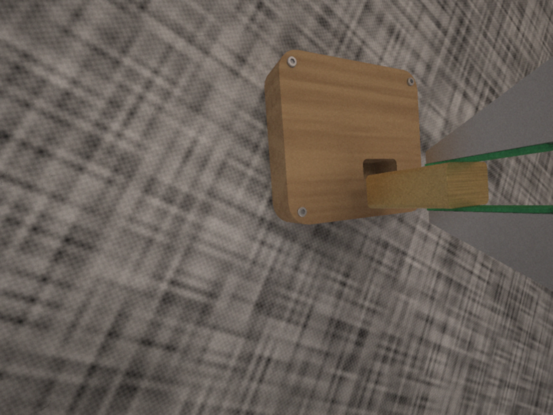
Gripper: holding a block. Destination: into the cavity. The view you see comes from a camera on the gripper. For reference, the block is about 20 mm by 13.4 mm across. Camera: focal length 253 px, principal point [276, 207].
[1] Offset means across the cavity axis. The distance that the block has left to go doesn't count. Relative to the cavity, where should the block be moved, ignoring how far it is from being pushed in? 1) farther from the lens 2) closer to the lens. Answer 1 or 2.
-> 1
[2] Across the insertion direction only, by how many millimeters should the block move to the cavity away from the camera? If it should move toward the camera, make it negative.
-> +9.0 mm
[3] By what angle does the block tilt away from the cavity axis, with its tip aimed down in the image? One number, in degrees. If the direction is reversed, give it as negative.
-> 0
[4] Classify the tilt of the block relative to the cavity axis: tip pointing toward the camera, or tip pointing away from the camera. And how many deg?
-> 0°
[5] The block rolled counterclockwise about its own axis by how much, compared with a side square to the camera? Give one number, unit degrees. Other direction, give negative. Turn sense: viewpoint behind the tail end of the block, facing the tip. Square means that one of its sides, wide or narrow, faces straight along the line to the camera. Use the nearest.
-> 0
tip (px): [385, 190]
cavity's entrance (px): [380, 174]
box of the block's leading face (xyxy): [365, 173, 403, 208]
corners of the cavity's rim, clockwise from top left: [362, 158], [396, 158], [398, 188], [364, 190]
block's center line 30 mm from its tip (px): [462, 184]
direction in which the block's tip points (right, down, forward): [-0.40, 0.00, 0.92]
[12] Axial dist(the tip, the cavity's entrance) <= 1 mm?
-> no
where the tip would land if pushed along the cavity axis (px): [367, 191]
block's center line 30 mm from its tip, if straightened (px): [462, 185]
